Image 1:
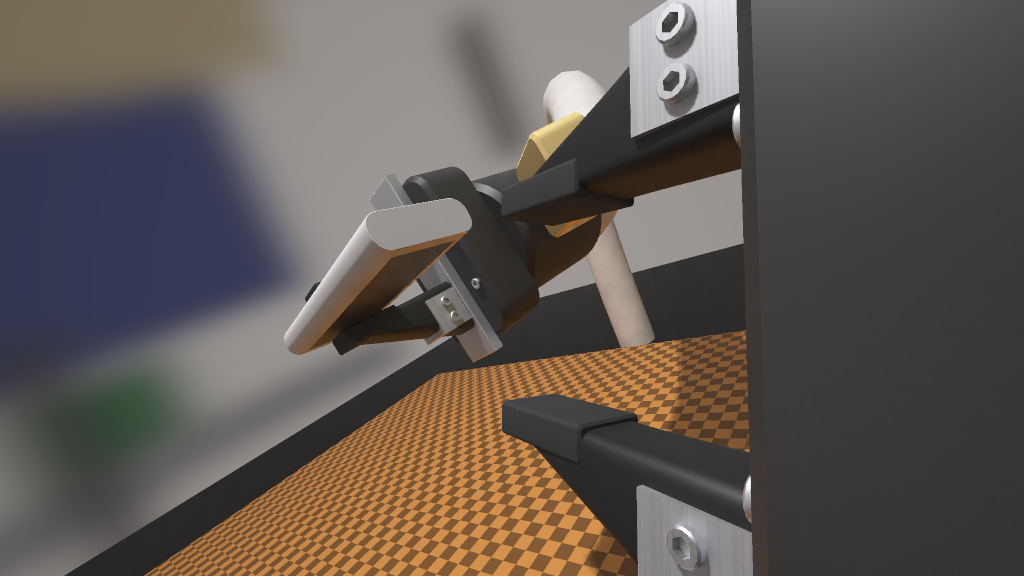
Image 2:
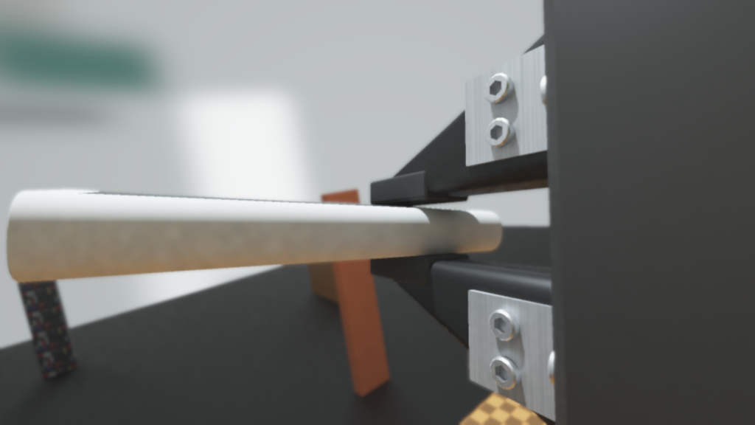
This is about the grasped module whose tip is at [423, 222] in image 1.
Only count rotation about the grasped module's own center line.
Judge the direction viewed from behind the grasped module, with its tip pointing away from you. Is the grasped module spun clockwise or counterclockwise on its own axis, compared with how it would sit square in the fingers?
counterclockwise
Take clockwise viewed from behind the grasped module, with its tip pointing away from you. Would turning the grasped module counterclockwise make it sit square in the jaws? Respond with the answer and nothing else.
no
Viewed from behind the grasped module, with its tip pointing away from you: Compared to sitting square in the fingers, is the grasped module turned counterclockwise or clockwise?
counterclockwise
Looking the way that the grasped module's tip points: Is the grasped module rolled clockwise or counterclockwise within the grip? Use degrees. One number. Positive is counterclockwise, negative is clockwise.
6
